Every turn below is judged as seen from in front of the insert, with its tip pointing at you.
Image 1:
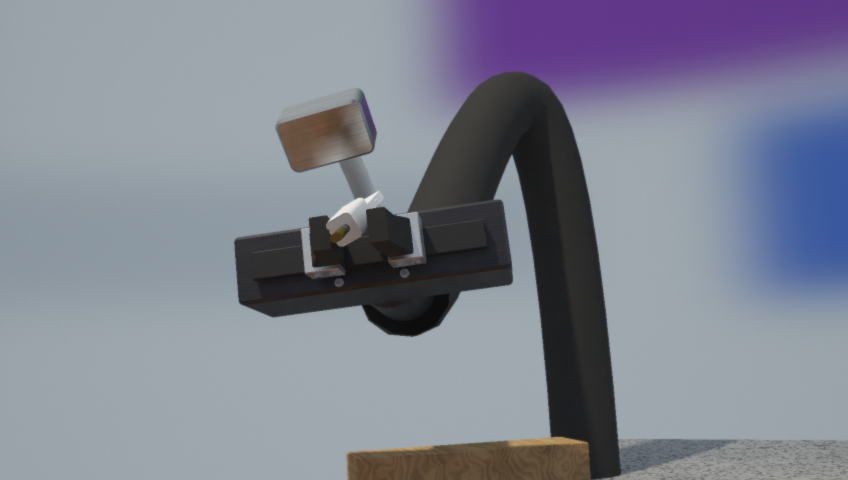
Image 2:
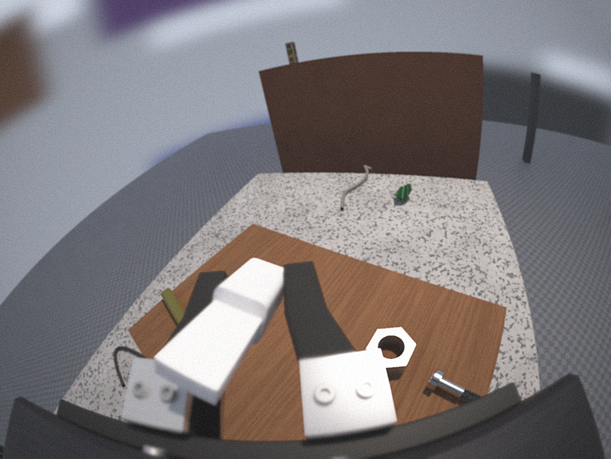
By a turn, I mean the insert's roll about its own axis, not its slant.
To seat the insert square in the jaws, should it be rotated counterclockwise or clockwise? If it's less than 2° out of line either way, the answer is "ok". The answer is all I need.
clockwise
